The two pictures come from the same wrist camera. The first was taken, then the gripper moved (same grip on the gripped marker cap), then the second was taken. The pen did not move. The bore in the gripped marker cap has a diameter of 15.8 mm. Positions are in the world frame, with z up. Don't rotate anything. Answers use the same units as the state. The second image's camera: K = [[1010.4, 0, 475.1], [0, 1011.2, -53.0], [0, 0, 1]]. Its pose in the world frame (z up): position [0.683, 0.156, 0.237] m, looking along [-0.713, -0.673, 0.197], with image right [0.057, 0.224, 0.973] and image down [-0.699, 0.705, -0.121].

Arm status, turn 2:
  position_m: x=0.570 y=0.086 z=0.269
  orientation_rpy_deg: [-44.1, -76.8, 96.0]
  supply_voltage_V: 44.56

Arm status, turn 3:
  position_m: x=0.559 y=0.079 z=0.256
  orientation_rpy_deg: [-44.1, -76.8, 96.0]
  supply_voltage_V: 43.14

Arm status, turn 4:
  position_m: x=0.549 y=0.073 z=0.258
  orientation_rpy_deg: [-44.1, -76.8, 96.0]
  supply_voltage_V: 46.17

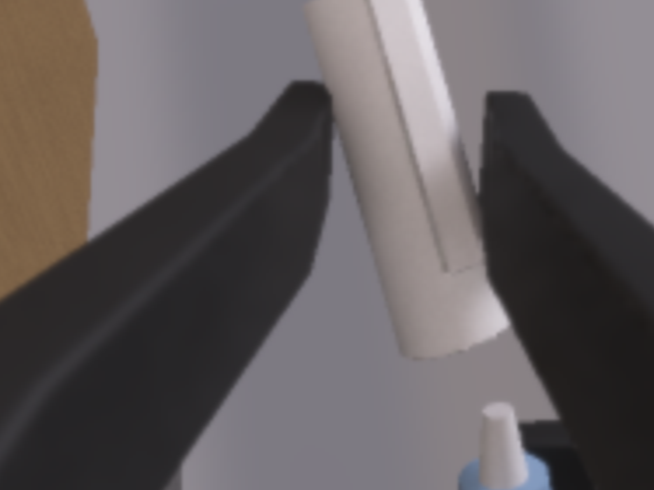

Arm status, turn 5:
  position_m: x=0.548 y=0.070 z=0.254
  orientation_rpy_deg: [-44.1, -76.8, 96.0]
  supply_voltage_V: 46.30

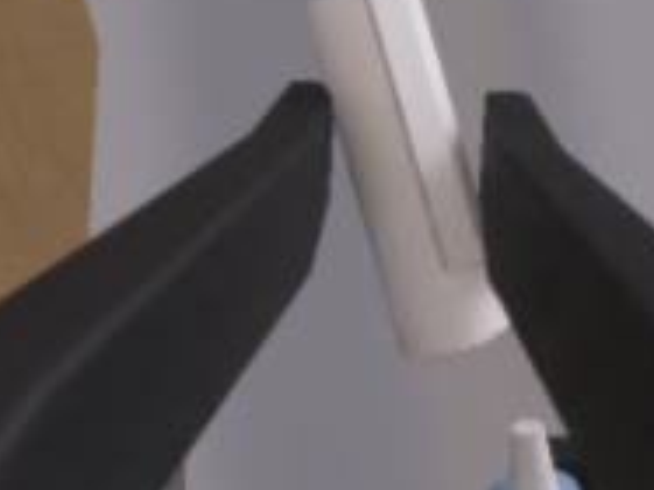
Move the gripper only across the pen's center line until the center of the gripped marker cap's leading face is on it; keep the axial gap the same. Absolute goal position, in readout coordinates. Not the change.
x=0.549 y=0.072 z=0.263
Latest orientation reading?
[-44.1, -76.8, 96.0]
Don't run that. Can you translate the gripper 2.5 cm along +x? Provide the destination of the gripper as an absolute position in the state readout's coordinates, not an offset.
x=0.573 y=0.070 z=0.254
